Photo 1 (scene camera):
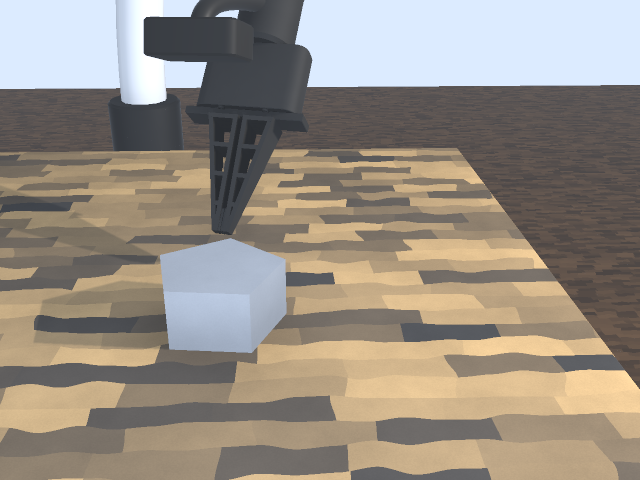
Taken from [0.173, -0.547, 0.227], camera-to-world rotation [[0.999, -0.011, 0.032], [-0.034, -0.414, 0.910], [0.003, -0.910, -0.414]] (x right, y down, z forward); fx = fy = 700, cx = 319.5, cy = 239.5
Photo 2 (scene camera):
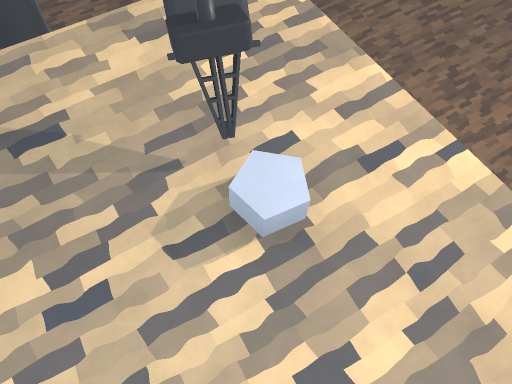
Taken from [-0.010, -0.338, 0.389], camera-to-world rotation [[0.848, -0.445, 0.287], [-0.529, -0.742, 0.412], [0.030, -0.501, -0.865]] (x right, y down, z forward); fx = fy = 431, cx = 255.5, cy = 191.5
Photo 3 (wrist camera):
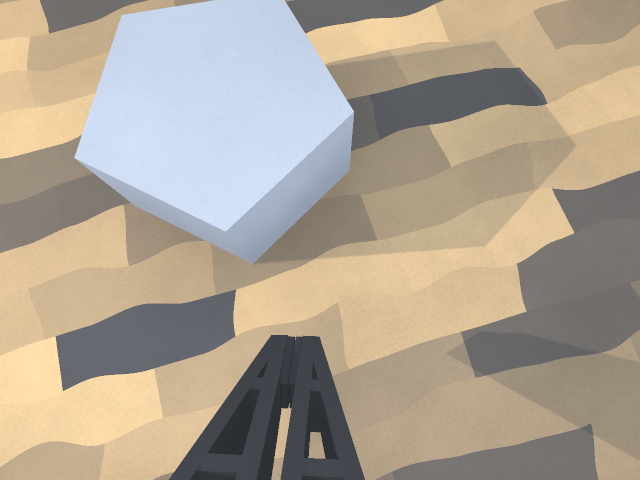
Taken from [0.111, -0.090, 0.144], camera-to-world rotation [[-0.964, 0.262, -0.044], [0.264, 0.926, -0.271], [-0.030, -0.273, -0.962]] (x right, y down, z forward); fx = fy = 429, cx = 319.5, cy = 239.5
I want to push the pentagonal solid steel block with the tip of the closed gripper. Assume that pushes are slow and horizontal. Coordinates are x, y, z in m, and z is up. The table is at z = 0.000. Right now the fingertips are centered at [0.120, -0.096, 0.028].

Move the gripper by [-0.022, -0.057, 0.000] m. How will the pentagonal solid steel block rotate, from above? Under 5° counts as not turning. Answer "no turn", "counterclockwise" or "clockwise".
counterclockwise
